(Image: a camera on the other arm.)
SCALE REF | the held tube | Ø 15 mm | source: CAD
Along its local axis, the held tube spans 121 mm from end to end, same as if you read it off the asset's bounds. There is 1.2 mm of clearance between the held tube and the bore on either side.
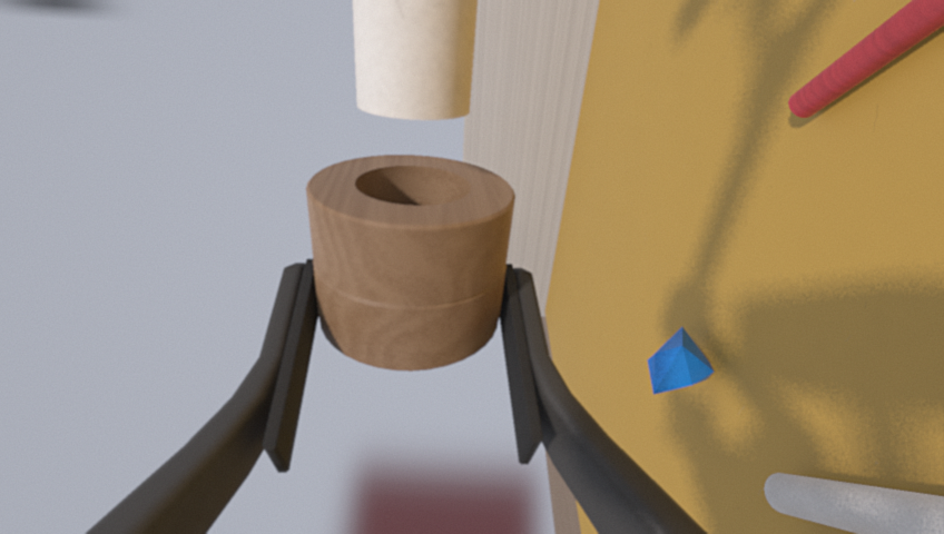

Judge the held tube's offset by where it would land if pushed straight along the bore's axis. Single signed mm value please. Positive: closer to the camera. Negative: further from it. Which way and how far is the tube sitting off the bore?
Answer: 1.7

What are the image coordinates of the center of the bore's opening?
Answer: (413, 183)

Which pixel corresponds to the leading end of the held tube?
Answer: (414, 107)

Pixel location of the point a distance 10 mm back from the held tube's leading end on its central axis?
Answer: (415, 24)

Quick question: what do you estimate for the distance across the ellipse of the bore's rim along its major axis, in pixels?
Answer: 116

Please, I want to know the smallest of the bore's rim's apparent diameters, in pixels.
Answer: 40

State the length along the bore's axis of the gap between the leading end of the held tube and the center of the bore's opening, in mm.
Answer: 11.3

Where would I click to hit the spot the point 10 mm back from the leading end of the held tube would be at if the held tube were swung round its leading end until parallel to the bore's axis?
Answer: (415, 24)

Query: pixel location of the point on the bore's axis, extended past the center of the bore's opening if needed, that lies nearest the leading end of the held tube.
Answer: (415, 105)

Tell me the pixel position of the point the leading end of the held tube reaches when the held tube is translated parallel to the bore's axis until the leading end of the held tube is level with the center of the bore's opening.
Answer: (412, 187)
